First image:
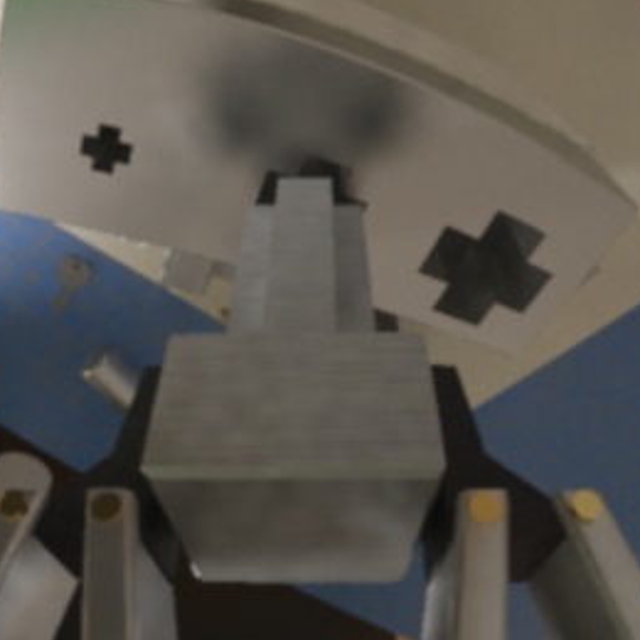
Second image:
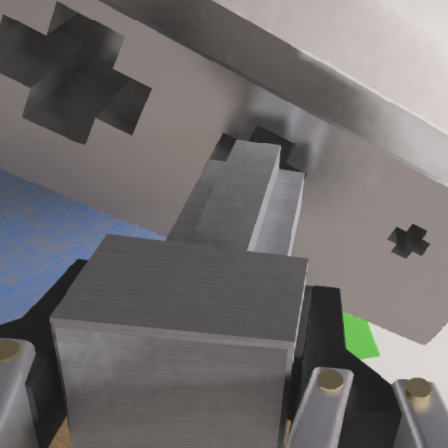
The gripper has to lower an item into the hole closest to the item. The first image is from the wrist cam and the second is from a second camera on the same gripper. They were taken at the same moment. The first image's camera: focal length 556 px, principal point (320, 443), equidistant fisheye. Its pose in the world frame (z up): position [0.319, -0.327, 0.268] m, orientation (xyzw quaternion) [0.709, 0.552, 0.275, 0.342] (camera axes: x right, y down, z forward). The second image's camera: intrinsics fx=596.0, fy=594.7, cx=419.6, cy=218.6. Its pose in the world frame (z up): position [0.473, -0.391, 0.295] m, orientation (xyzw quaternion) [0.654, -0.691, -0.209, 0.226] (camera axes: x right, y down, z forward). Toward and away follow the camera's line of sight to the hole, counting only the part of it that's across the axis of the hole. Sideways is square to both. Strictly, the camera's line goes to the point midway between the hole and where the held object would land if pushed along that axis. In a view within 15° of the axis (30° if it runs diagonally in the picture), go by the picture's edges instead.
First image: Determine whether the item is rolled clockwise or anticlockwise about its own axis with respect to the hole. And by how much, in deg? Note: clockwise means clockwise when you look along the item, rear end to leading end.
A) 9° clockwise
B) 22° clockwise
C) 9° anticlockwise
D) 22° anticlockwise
D
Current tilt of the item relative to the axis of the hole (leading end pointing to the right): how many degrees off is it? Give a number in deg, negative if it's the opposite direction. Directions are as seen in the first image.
1
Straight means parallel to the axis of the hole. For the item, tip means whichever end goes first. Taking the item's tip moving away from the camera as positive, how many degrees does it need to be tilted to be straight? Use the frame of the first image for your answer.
3°
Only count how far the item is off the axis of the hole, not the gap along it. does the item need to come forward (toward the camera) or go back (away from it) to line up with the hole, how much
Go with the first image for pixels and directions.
forward, 0.7 mm
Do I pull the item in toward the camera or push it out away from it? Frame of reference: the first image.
Pull it in toward the camera, 0.7 mm.
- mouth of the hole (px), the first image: (310, 205)
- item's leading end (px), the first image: (305, 225)
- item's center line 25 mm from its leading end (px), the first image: (303, 290)
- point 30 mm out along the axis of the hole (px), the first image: (310, 271)
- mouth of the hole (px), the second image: (257, 168)
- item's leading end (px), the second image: (256, 184)
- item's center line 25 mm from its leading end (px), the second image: (239, 232)
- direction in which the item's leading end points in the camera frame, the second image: [-0.06, -0.54, 0.84]
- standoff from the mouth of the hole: 9.3 mm
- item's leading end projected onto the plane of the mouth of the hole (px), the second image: (261, 167)
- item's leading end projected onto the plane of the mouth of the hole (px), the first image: (306, 207)
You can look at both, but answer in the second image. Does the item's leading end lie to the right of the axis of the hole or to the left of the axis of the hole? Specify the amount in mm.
1.0 mm right
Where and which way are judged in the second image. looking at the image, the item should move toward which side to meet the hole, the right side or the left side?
the left side
